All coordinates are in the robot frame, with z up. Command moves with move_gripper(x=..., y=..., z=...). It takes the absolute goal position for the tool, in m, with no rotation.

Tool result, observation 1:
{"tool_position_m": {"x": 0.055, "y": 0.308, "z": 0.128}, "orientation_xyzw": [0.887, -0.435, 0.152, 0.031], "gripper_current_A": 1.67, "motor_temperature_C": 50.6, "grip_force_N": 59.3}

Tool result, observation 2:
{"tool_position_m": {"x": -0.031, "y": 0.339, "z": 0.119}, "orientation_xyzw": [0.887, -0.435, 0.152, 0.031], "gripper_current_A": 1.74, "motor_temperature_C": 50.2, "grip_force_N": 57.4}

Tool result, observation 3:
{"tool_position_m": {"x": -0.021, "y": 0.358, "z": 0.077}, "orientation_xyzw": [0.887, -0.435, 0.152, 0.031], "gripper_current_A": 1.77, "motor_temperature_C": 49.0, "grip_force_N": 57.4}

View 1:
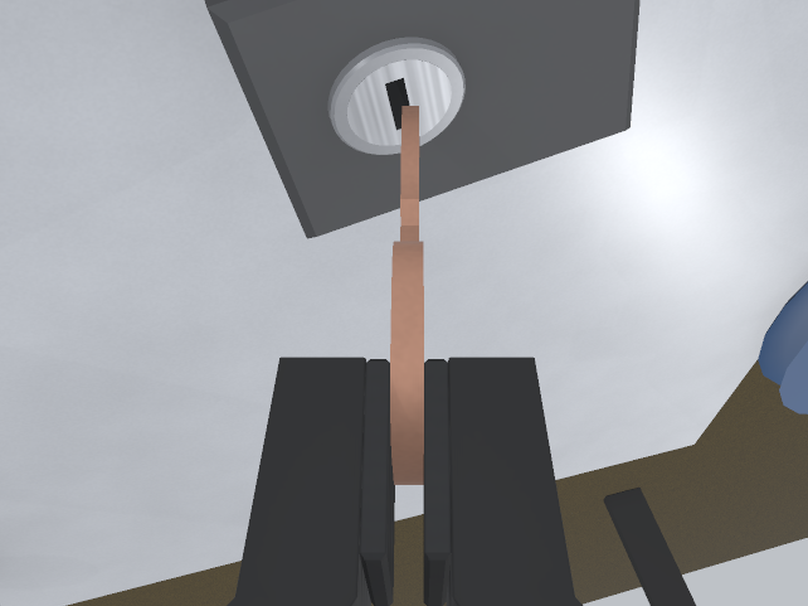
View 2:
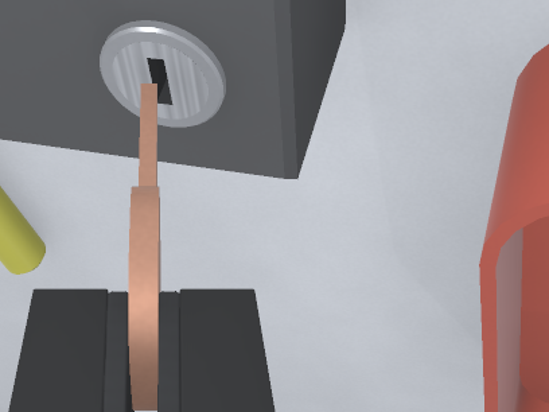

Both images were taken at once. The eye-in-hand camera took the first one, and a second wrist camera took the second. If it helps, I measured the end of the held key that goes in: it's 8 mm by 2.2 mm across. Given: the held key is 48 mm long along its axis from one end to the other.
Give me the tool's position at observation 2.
{"x": -0.031, "y": 0.339, "z": 0.119}
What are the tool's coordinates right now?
{"x": -0.021, "y": 0.358, "z": 0.077}
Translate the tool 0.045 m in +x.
move_gripper(x=0.024, y=0.358, z=0.077)
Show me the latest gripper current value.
1.77 A
